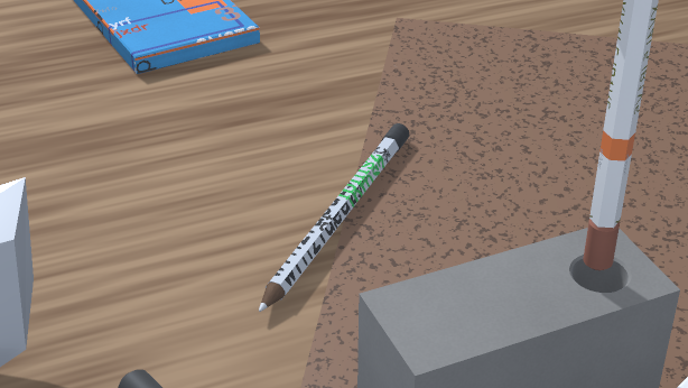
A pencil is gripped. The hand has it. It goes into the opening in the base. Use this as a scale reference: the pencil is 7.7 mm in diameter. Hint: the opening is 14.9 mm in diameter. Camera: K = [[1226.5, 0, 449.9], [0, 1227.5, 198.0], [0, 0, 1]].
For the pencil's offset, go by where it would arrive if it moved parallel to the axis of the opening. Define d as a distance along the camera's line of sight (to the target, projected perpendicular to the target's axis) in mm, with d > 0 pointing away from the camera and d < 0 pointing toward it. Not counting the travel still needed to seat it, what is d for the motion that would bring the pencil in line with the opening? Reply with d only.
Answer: 2.3

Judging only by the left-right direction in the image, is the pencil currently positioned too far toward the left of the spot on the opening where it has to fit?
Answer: Yes

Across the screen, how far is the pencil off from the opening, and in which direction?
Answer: 1.1 mm to the left
